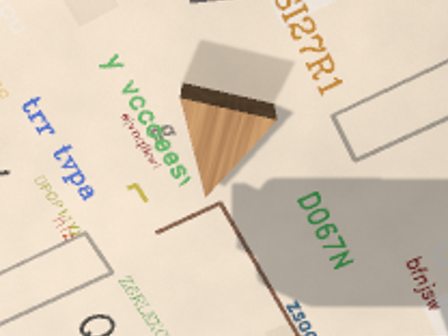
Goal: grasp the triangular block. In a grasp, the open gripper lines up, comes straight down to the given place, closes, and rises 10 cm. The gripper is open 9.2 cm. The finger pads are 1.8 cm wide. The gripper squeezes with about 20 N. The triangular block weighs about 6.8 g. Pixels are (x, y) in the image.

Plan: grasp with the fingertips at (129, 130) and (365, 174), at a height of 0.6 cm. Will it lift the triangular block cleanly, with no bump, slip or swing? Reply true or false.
true
